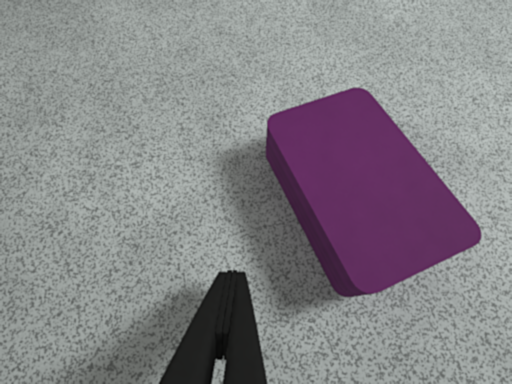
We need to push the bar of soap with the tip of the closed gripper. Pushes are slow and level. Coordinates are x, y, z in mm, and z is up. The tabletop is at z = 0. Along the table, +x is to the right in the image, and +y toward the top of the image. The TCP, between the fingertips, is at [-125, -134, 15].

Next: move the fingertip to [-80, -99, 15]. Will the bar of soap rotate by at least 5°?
No
